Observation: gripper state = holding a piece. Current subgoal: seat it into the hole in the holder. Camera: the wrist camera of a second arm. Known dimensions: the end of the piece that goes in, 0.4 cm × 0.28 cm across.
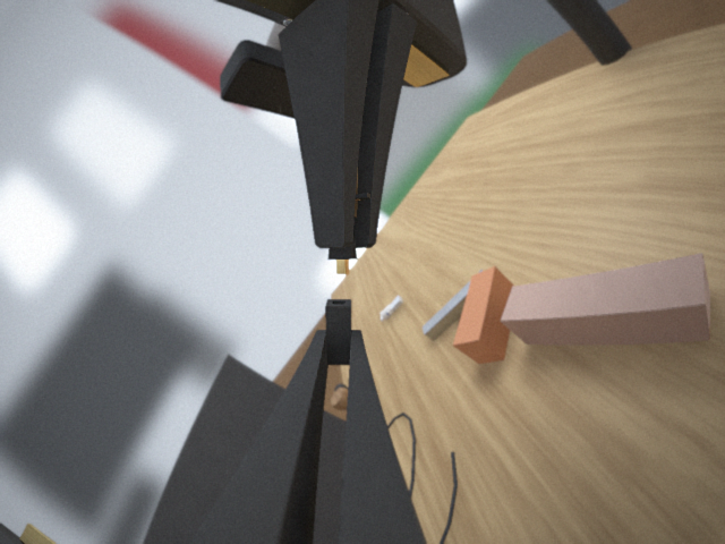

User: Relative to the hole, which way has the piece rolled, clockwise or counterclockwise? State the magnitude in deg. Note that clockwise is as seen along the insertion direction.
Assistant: Can't tell exactly from this view: probably between 51.0 degrees clockwise and 7.0 degrees clockwise. A closer look or another angle would help.
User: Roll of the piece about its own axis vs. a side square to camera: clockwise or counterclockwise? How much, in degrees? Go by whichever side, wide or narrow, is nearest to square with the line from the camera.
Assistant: Can't tell exactly from this view: somewhere between 44.0 degrees clockwise and 1.0 degrees counterclockwise. I'd look again from closer, or from another side.
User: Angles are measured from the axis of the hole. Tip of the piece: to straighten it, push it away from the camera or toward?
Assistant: Away
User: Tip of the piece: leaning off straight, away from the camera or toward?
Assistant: Toward
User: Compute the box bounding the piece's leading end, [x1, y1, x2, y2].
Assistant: [335, 274, 349, 274]
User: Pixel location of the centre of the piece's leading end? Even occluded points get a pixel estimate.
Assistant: [342, 274]
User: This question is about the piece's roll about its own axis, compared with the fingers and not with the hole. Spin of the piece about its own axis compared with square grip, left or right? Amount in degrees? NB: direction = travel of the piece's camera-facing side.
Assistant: Hard to tell from this view: probably between 13.0 degrees left and 32.0 degrees right. A closer look or another angle would help.
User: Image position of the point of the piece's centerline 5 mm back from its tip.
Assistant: [342, 259]
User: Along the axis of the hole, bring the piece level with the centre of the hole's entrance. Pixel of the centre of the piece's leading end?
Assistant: [343, 302]
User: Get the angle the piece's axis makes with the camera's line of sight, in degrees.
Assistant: 88.2 degrees
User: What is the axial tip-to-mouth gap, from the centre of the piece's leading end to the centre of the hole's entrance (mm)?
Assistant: 10.1 mm
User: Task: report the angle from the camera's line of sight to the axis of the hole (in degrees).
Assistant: 69.2 degrees
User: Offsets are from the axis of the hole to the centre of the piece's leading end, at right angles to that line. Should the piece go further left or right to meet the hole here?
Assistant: left
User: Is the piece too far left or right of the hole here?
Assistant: right
